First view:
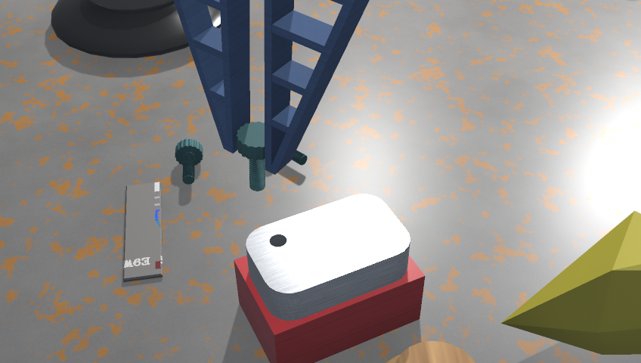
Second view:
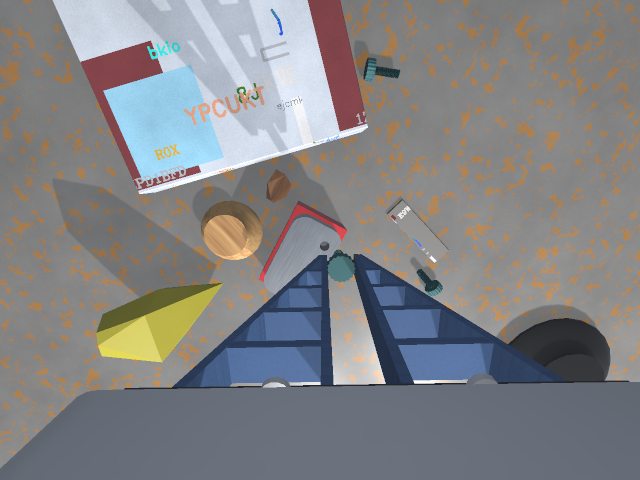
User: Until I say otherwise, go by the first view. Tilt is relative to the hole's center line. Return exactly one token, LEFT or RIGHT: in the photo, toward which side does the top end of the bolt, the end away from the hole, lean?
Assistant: RIGHT
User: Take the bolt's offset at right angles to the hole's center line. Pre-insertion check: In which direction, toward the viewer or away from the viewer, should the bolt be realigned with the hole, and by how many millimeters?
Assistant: Toward the viewer, 2.5 mm
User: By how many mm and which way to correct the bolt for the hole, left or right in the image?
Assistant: 6.3 mm right
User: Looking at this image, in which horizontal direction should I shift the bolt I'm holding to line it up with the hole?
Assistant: To the right.
